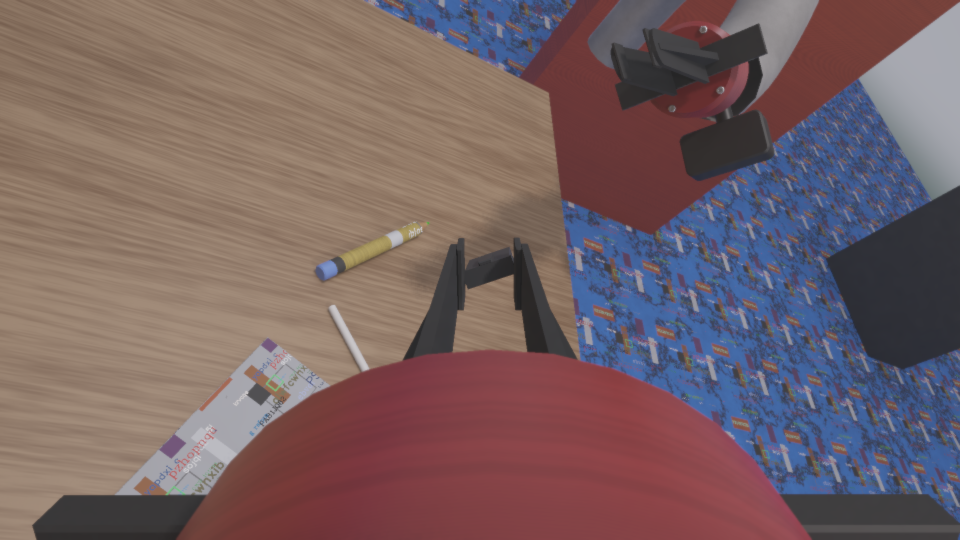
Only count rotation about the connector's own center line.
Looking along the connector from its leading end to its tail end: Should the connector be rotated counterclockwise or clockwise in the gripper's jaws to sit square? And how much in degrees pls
counterclockwise, 19 degrees
